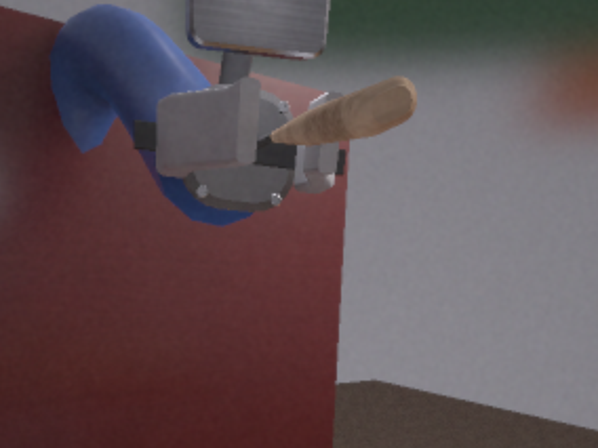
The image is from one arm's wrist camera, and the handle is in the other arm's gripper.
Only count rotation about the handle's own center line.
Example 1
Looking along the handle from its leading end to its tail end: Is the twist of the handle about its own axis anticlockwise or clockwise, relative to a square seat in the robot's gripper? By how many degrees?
28.9 degrees anticlockwise
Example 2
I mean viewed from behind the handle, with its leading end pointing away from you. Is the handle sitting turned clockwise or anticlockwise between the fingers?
Clockwise
